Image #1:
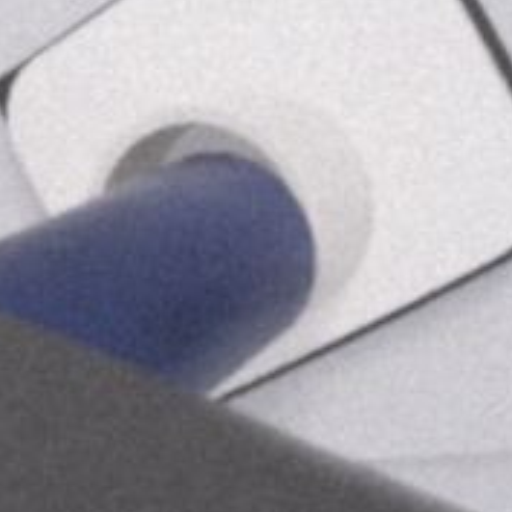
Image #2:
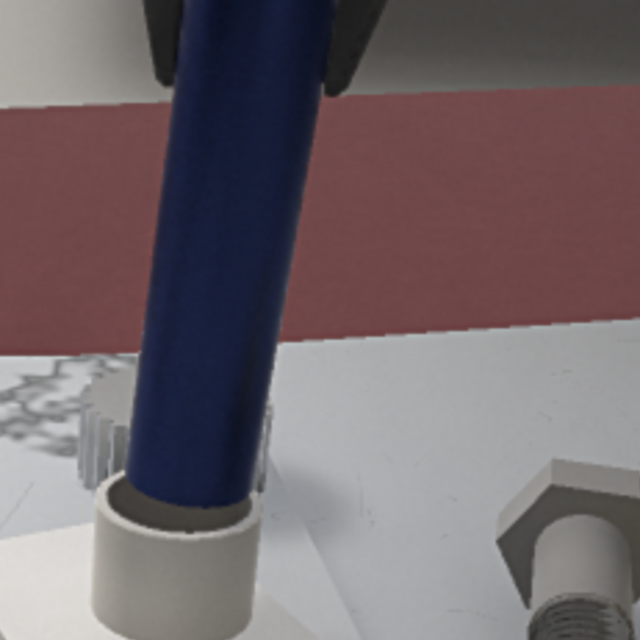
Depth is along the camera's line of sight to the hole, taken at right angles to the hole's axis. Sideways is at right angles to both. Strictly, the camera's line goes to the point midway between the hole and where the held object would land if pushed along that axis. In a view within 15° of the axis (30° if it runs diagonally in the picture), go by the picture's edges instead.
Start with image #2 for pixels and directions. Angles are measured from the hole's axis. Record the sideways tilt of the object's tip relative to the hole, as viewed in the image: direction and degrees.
Left, 3.7°
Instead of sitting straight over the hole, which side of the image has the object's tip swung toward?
Left
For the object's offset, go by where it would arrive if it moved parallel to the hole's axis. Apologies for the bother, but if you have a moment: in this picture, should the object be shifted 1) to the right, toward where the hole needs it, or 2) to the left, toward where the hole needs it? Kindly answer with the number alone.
2
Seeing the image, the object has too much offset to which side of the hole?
The right
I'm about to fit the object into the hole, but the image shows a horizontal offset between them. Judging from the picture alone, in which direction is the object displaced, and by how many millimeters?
Right, 1.6 mm.
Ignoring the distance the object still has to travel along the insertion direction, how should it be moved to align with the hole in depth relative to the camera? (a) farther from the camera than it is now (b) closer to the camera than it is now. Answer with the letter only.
b
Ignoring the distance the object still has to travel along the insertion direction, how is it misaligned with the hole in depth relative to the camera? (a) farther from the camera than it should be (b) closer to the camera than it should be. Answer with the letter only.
a
